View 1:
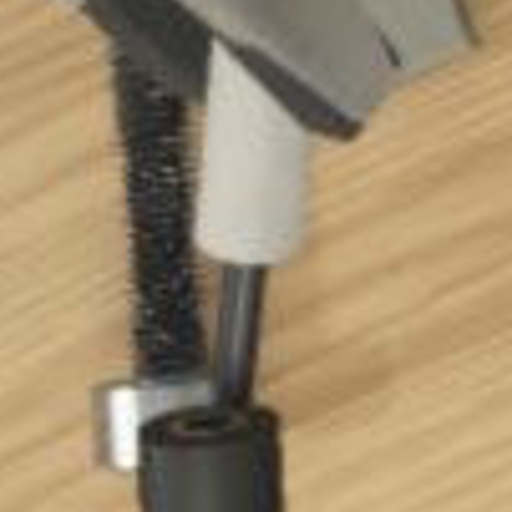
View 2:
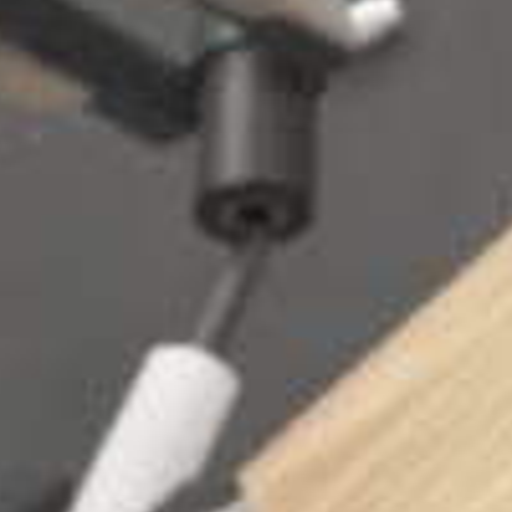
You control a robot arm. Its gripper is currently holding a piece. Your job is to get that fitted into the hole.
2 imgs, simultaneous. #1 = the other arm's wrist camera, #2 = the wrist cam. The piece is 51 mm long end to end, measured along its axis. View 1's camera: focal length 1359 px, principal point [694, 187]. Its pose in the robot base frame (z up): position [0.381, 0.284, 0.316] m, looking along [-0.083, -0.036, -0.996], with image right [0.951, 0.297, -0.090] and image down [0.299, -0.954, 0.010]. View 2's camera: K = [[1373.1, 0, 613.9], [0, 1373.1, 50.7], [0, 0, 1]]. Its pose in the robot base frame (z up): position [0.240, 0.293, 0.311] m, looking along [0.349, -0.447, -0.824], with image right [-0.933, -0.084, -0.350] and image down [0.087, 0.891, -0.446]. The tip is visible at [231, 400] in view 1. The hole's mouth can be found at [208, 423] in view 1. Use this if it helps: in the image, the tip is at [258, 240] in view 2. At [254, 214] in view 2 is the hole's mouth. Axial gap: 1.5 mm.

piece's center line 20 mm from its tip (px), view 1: [250, 219]
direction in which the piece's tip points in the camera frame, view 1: [-0.22, 0.89, 0.39]
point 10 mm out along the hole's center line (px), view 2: [251, 292]
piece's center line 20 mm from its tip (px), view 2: [185, 390]
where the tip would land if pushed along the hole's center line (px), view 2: [258, 229]
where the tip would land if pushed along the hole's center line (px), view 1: [232, 415]
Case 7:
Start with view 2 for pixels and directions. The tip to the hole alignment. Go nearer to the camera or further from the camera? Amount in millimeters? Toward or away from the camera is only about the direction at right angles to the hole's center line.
2.8 mm nearer
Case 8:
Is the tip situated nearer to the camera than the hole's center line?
no
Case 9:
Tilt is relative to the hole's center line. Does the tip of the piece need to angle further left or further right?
Further left
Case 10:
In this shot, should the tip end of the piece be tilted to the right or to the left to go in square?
It should be tilted to the left.
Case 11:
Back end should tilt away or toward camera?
away
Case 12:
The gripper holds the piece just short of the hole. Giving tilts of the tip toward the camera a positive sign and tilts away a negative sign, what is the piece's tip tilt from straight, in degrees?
-3°
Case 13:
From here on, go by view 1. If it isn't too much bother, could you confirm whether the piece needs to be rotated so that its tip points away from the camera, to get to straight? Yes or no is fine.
No
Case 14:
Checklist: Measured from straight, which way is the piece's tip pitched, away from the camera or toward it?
The tip is pitched 18° away from the camera.
